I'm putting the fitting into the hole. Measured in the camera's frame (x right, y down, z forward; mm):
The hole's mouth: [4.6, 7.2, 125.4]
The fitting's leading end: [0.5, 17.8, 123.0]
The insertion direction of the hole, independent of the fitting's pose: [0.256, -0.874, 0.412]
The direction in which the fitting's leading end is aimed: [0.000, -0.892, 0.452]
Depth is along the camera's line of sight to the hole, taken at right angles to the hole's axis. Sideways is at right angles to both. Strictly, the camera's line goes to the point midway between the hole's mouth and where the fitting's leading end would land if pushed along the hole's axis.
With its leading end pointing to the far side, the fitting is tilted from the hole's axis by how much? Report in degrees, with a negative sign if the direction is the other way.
2.8
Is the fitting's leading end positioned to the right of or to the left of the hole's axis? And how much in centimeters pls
0.11 cm left
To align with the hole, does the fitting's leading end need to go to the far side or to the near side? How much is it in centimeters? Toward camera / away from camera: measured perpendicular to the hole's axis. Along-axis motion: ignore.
0.23 cm to the near side
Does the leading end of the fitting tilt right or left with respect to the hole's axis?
Left
